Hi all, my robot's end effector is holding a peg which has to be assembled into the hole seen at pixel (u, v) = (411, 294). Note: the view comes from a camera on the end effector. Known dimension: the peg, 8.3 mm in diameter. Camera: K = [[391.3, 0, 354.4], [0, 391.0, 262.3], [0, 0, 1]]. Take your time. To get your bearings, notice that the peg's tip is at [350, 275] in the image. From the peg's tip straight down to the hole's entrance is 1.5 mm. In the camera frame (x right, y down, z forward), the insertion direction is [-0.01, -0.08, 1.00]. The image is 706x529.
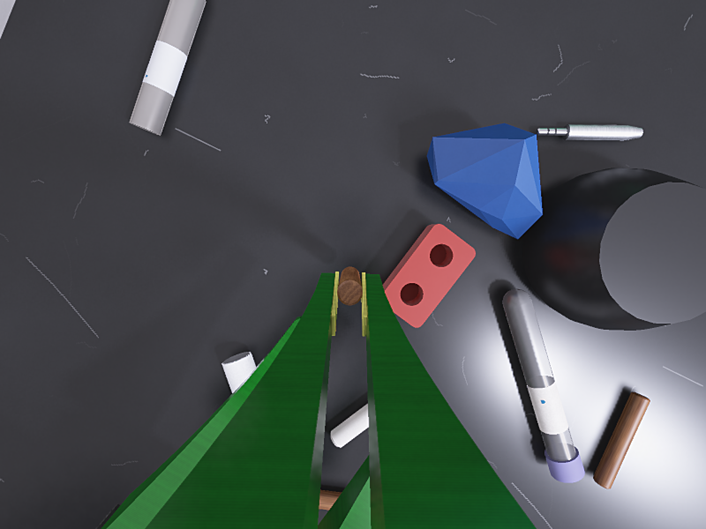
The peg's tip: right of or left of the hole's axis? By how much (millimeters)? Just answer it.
left, 28.1 mm
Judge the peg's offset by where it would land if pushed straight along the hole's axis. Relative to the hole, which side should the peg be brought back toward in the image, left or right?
Right
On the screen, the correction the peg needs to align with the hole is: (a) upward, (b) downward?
(b) downward
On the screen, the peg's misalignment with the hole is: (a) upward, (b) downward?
(a) upward
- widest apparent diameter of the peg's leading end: 15 px
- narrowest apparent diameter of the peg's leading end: 15 px
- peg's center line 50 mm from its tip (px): [349, 293]
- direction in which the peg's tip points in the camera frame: [-0.01, -0.08, 1.00]
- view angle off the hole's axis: 12.8°
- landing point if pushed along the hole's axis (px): [350, 275]
